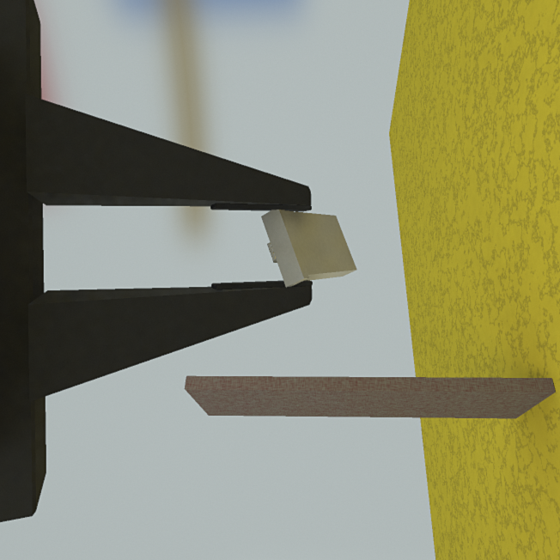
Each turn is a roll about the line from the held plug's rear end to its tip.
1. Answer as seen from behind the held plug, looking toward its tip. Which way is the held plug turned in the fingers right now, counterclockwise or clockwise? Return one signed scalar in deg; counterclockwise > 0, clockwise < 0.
23
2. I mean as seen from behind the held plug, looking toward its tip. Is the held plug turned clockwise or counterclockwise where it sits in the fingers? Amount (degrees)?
23° counterclockwise
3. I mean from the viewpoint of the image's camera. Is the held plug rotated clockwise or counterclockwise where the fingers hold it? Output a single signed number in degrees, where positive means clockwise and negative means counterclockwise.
-23
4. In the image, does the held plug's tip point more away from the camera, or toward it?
Away
